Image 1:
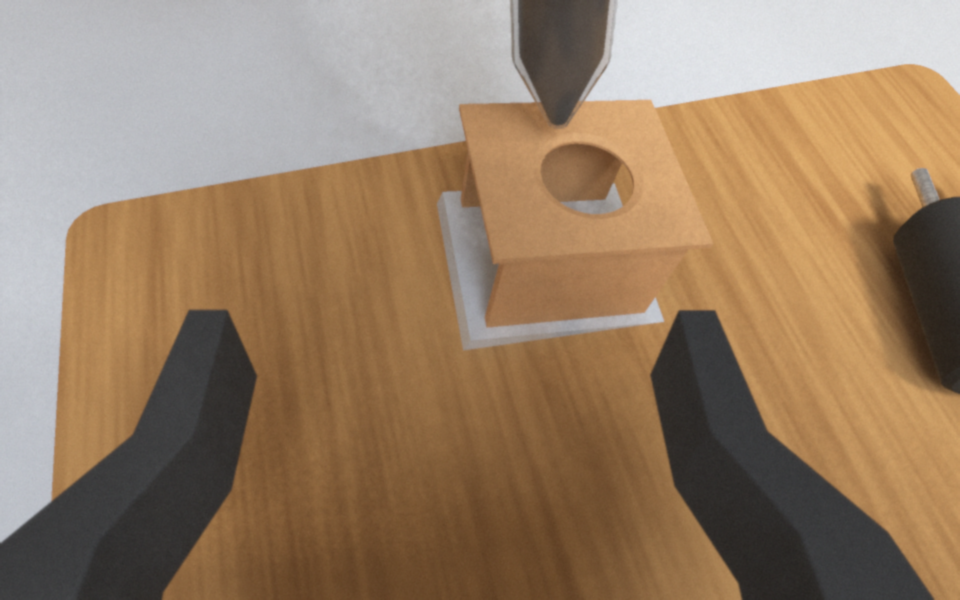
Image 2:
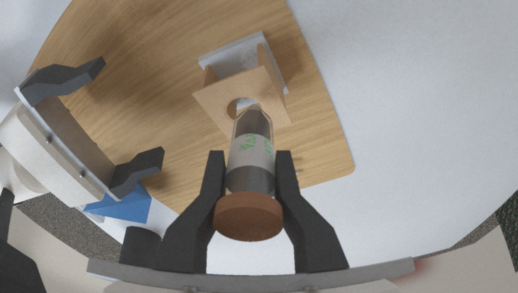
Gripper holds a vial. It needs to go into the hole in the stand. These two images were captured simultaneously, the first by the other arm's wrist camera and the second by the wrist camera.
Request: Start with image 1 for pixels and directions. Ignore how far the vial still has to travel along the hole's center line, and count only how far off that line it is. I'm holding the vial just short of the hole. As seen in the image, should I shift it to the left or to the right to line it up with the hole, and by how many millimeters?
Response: To the right, 11 mm
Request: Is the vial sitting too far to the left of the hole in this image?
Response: Yes
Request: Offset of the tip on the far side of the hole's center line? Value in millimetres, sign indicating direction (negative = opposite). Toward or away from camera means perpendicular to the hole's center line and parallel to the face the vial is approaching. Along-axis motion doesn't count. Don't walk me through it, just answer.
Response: 5
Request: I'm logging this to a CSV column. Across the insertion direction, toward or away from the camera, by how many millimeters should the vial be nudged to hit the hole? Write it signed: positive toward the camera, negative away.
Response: 5
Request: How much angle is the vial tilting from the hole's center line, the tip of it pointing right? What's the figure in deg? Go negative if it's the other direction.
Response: 11
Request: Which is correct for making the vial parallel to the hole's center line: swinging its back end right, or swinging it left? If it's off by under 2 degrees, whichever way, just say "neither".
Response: right
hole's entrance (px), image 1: [588, 174]
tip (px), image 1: [558, 121]
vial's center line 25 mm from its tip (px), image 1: [562, 25]
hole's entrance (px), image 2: [244, 111]
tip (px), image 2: [254, 107]
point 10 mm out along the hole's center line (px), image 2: [244, 122]
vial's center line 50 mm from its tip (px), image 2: [250, 170]
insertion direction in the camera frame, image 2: [-0.02, -0.79, 0.61]
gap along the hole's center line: 7 mm
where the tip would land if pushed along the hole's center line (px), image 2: [254, 99]
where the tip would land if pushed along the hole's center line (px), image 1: [551, 144]
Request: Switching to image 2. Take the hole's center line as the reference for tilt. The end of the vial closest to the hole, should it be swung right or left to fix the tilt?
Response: It should be swung left.
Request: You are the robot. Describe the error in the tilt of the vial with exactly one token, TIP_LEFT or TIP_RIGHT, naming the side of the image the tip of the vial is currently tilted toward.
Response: TIP_RIGHT
